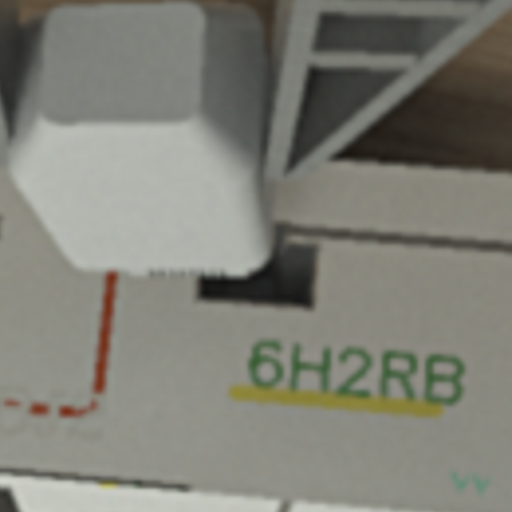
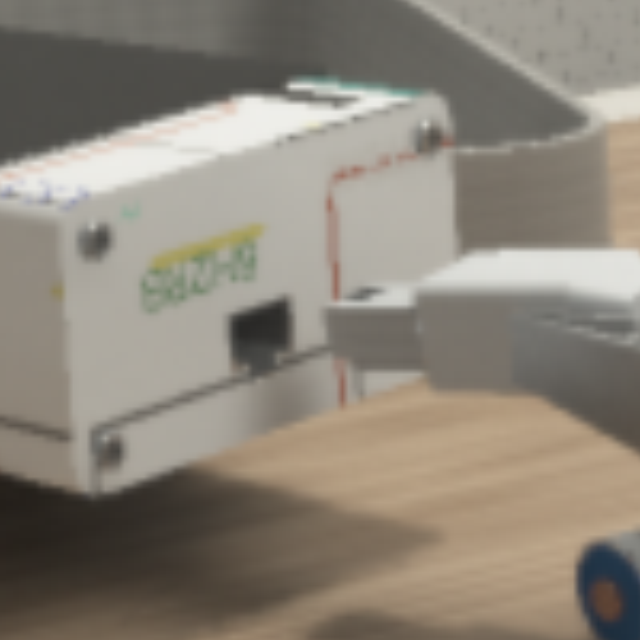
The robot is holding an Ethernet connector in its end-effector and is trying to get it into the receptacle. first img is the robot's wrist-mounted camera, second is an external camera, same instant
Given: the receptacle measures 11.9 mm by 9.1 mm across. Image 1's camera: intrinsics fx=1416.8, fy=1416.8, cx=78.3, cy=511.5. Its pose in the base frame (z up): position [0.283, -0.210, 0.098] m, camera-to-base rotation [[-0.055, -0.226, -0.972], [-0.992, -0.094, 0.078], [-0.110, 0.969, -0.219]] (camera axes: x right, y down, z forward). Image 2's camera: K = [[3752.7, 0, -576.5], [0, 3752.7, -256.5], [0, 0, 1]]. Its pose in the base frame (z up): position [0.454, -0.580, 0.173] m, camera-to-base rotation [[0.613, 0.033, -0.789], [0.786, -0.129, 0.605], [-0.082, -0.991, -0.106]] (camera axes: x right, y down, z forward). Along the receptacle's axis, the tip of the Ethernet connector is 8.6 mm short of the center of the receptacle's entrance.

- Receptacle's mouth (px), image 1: [257, 272]
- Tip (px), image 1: [190, 243]
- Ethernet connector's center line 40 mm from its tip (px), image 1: [126, 78]
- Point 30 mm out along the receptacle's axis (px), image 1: [281, 132]
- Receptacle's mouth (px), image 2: [261, 332]
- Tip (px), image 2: [350, 321]
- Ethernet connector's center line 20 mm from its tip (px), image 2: [490, 322]
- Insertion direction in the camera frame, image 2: [-0.61, -0.03, 0.79]
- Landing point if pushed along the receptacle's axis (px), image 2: [296, 311]
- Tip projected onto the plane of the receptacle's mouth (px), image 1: [188, 277]

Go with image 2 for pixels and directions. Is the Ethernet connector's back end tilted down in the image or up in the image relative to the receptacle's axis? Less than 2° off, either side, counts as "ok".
Up

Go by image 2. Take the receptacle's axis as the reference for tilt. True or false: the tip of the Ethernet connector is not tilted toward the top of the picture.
True

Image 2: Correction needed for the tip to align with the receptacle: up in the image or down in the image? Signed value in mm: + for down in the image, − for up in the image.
4

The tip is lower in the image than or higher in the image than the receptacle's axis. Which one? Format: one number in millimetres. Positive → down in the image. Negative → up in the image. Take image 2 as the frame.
-4

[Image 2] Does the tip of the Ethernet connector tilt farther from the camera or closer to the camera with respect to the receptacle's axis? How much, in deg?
Closer, 4°

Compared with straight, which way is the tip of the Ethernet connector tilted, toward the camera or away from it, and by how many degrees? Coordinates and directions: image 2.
Toward the camera, 4°

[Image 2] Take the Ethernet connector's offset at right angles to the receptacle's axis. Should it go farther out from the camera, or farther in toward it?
Farther in toward the camera, 6 mm.

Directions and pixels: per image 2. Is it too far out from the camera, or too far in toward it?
Too far out from the camera, 6 mm.
